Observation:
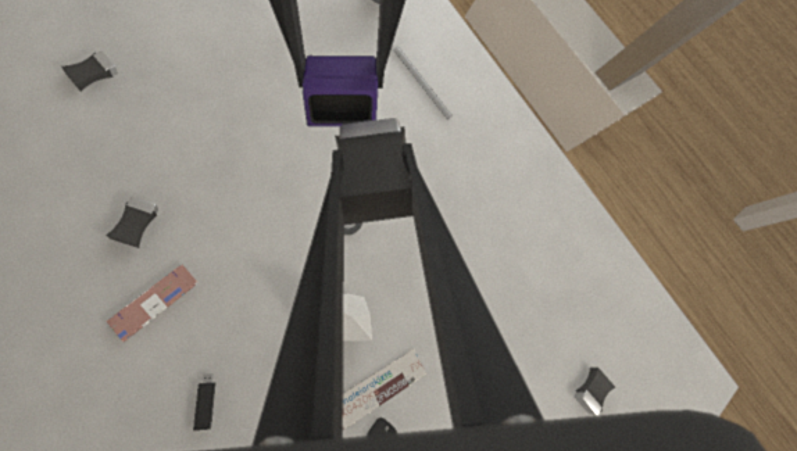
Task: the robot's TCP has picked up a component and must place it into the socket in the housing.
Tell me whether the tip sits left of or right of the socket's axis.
right
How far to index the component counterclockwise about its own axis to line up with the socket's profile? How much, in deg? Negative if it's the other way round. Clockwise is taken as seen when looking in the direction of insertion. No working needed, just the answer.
-8
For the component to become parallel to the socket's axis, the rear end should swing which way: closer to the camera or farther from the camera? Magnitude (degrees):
farther, 12 degrees
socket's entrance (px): [340, 110]
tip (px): [370, 135]
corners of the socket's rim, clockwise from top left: [310, 96], [370, 96], [369, 122], [313, 122]
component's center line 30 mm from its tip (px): [376, 186]
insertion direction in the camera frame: [-0.03, -0.79, 0.61]
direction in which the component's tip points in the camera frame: [-0.07, -0.65, 0.76]
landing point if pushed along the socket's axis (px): [369, 109]
